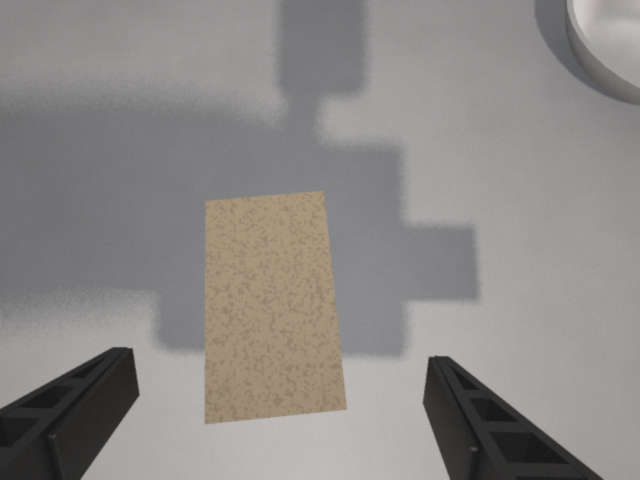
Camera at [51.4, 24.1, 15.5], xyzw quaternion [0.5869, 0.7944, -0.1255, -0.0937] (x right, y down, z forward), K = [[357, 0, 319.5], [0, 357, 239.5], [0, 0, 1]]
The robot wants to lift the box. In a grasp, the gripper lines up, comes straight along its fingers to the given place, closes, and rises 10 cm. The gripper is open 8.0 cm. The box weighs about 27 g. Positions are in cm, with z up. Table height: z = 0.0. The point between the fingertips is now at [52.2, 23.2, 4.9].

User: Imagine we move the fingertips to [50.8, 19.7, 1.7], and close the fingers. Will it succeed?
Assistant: No.

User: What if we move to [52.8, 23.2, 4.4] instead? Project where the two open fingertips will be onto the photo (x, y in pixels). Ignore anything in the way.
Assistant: [135, 394] and [417, 402]

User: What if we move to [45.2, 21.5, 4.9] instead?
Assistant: [181, 148] and [417, 153]
